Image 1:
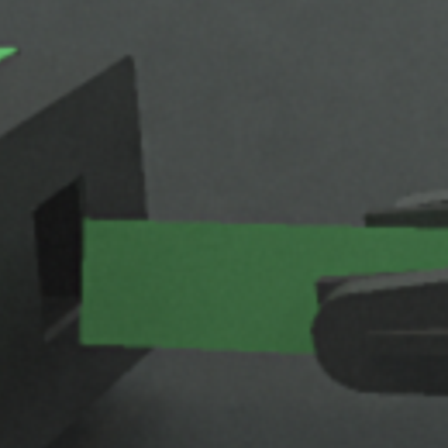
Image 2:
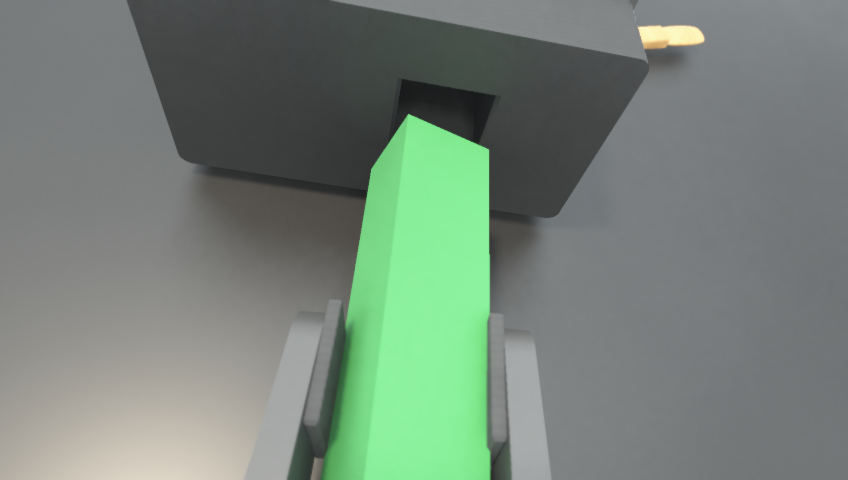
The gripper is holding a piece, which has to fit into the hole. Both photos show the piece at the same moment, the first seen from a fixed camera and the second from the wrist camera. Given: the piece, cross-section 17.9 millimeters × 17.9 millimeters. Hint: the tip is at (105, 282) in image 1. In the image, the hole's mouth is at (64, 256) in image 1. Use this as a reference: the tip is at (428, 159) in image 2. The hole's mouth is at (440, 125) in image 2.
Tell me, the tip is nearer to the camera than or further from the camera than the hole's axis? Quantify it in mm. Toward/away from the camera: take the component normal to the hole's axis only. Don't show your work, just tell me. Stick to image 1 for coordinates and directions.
Nearer, 0.5 mm

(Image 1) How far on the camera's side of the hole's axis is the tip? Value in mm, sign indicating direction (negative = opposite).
0.5

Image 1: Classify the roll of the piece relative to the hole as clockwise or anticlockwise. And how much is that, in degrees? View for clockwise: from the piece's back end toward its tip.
Clockwise, 18°

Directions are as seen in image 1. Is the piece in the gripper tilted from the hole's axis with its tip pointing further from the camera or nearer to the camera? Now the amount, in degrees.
0°

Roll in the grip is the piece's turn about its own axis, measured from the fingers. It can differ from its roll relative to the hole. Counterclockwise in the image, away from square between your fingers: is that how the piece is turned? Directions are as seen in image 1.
No

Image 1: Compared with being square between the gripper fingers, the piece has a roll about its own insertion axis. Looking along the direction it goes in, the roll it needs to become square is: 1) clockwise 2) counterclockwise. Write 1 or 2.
2
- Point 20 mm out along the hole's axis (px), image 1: (190, 260)
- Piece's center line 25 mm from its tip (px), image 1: (266, 288)
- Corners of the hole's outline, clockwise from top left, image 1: (35, 213), (82, 179), (93, 297), (46, 336)
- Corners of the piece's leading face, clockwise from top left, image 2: (408, 114), (488, 149), (444, 197), (371, 168)
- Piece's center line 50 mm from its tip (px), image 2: (407, 403)
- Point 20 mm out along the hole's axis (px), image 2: (434, 201)
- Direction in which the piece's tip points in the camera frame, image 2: [0.07, -0.83, 0.56]
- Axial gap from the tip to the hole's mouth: 6.8 mm
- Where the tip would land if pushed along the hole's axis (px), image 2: (430, 135)
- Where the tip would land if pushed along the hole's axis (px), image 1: (62, 281)

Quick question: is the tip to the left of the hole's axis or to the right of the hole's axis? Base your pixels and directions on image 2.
Left
